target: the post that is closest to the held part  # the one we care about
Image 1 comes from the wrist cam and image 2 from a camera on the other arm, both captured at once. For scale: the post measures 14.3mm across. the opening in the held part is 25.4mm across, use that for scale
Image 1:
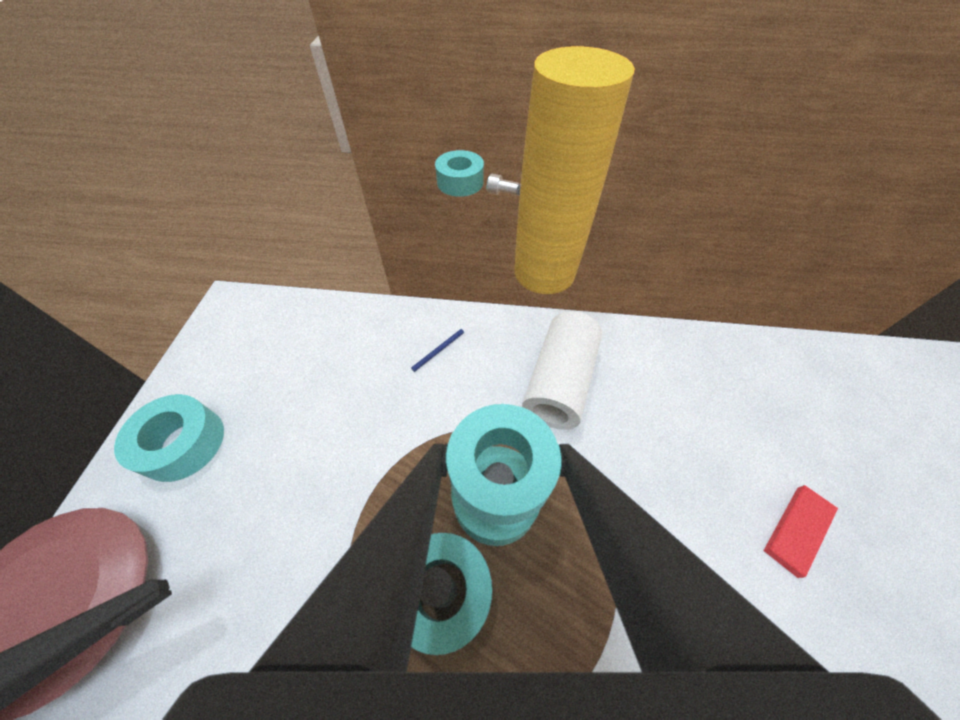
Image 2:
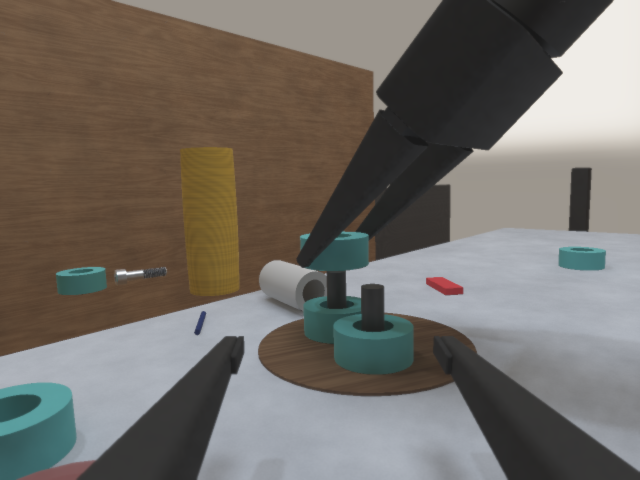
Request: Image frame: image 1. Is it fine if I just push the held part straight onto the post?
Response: Yes. It's lined up and straight, so guide it straight on.
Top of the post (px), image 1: [498, 476]
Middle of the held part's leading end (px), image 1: [501, 470]
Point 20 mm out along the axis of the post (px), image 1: [500, 463]
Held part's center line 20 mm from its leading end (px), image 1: [503, 455]
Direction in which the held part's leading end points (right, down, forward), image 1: [0.00, 0.55, 0.84]
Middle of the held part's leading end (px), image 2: [334, 264]
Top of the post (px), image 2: [336, 271]
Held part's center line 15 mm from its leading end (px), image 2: [334, 244]
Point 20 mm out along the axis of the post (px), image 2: [335, 243]
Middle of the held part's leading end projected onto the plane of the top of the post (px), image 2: [334, 270]
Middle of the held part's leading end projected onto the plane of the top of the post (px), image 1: [500, 472]
